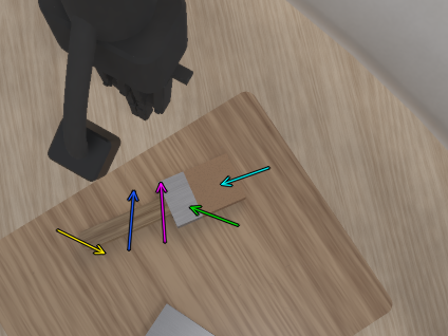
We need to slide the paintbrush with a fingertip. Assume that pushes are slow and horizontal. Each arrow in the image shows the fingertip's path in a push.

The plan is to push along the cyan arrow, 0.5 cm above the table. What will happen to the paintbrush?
It slides along with almost no turn.
